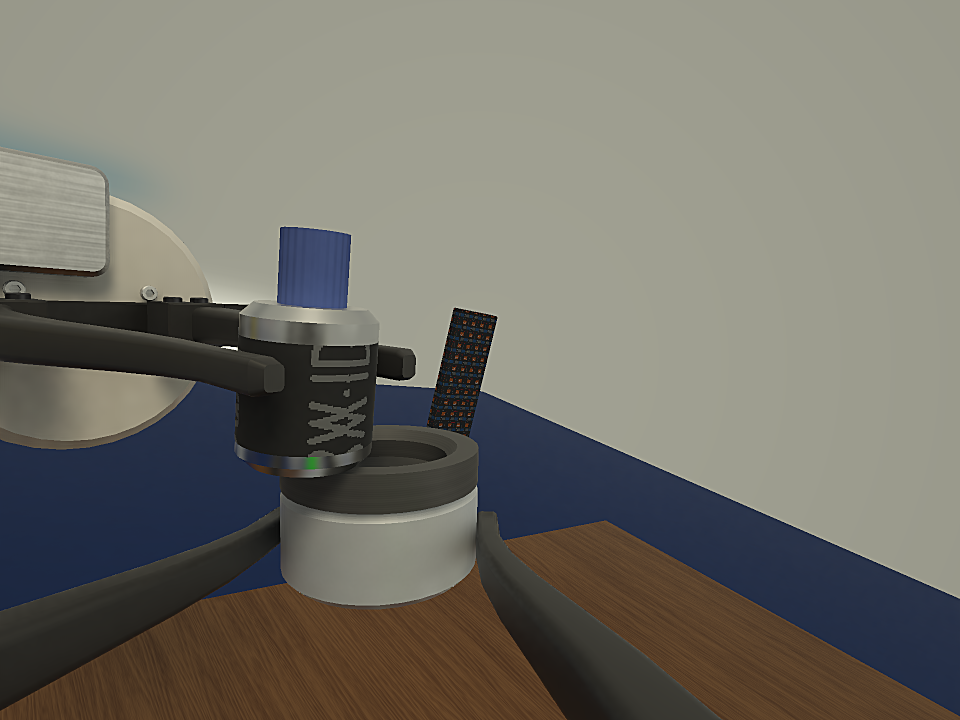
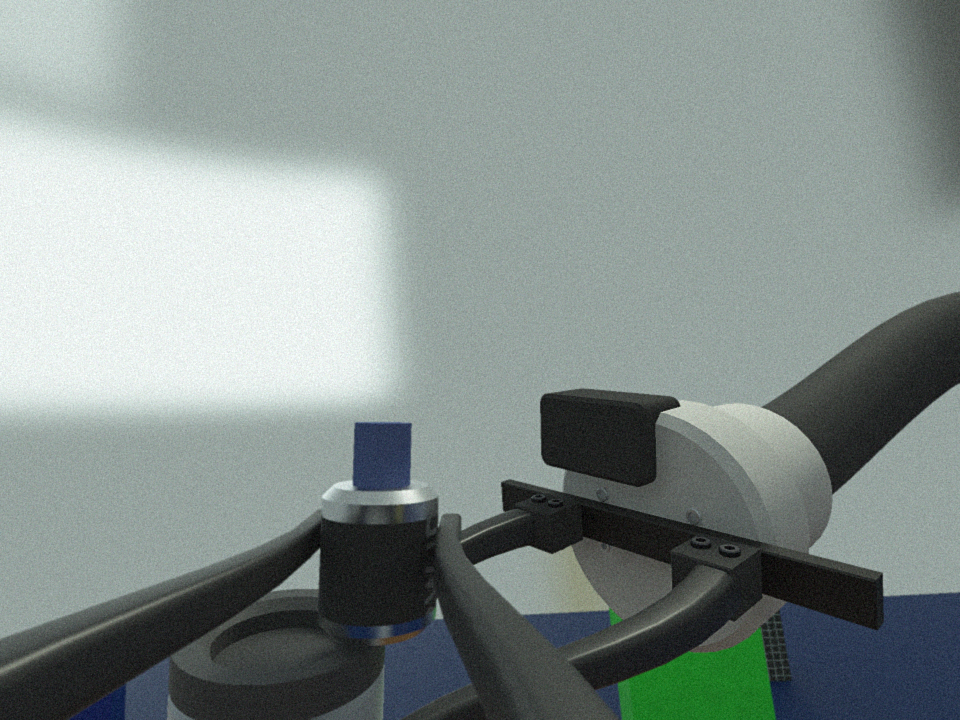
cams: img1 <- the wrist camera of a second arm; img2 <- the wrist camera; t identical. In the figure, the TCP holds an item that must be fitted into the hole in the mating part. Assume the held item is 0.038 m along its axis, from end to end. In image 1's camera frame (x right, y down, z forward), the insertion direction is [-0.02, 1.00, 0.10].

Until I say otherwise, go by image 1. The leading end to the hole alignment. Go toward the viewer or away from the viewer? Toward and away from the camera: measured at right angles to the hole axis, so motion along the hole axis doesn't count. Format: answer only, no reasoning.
away
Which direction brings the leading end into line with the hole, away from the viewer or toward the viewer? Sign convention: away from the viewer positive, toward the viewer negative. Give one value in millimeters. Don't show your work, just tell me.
10.9
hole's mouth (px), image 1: (382, 445)
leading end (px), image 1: (304, 459)
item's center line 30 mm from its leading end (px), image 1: (313, 283)
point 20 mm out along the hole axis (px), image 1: (382, 343)
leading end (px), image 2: (377, 625)
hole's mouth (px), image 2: (284, 628)
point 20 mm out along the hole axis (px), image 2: (288, 522)
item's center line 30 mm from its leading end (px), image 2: (382, 466)
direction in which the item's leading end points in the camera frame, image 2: [-0.01, 1.00, -0.09]
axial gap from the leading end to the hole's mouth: 0.8 mm
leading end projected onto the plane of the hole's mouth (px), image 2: (377, 629)
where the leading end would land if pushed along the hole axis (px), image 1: (304, 463)
